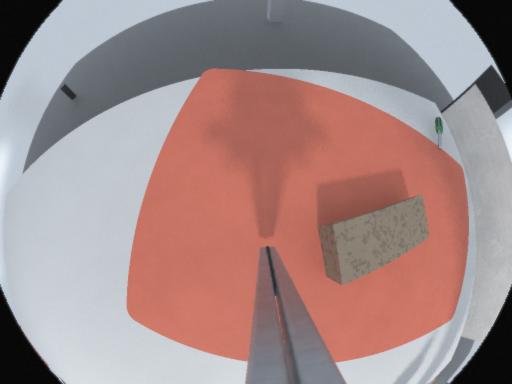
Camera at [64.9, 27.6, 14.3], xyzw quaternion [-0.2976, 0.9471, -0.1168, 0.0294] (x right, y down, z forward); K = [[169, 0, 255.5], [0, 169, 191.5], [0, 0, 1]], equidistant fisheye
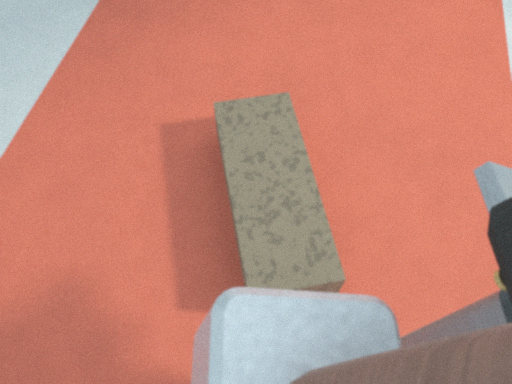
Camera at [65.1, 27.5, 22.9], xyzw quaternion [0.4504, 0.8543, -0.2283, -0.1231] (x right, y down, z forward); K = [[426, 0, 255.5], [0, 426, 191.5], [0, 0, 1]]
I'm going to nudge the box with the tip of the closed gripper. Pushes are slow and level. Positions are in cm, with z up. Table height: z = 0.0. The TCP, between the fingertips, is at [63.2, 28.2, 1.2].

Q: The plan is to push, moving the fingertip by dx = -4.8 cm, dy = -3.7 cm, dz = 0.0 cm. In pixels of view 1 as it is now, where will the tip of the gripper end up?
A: [338, 242]

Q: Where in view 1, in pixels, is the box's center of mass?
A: [383, 233]

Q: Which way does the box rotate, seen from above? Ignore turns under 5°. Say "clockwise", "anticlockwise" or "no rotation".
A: no rotation
